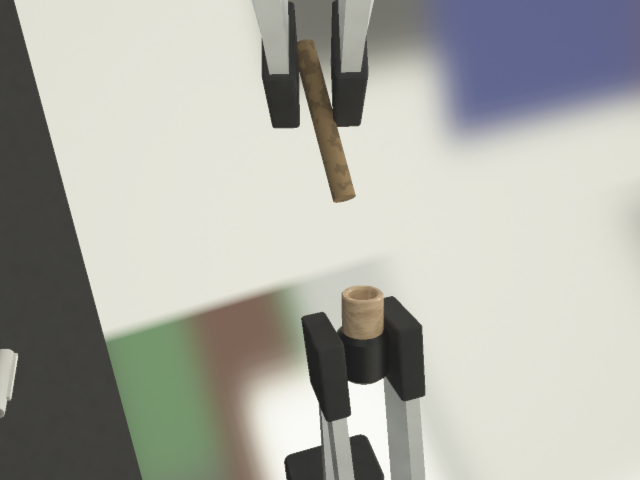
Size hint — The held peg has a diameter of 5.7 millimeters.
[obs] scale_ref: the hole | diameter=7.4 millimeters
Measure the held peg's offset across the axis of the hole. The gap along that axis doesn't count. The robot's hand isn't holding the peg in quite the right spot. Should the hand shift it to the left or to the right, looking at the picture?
It should shift it to the right.
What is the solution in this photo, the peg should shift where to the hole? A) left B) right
B
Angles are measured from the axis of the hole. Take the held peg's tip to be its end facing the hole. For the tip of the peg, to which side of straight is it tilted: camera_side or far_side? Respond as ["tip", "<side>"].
["tip", "camera_side"]
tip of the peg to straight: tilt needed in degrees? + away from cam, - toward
+27°
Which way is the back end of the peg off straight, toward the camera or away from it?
Away from the camera, by 27°.
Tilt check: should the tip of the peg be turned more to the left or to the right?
left
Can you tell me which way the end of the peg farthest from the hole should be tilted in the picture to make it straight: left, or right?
Right
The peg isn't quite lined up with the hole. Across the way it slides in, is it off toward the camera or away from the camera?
toward
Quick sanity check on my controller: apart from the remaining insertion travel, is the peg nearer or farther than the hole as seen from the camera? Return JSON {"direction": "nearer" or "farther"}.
{"direction": "nearer"}
